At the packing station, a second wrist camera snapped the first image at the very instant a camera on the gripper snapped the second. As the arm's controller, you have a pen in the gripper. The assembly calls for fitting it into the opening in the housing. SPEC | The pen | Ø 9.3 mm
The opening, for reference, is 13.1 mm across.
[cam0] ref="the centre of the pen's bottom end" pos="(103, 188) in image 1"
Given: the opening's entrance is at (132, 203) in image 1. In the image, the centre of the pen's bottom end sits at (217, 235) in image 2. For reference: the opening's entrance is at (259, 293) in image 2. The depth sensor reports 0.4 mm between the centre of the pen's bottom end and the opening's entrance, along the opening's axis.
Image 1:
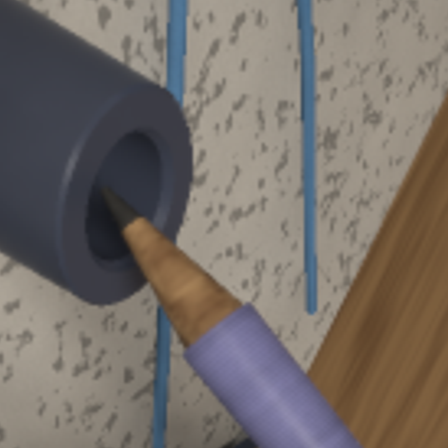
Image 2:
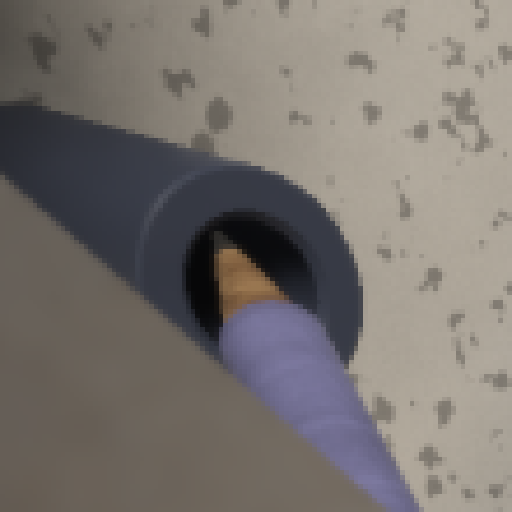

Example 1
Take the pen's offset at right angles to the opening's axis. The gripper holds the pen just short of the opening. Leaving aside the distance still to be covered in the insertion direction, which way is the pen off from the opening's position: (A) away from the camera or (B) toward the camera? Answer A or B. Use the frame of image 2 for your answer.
B

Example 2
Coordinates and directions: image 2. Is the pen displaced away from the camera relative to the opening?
No

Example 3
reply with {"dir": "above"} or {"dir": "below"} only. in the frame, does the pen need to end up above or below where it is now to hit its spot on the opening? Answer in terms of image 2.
{"dir": "below"}

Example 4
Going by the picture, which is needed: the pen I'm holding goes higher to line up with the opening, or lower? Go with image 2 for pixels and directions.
lower

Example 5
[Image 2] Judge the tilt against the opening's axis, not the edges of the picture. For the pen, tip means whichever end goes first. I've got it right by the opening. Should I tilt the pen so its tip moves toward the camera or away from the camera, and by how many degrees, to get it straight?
Tip toward the camera, 5°

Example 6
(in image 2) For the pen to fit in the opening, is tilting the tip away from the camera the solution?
No

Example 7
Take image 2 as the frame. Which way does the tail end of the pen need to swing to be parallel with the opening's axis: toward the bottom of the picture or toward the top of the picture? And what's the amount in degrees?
30° up
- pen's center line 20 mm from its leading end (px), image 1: (247, 368)
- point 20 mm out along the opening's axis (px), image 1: (302, 304)
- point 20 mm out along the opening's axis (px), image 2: (380, 335)
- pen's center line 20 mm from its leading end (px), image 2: (292, 379)
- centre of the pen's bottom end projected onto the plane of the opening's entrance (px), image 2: (215, 234)
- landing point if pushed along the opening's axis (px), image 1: (99, 186)
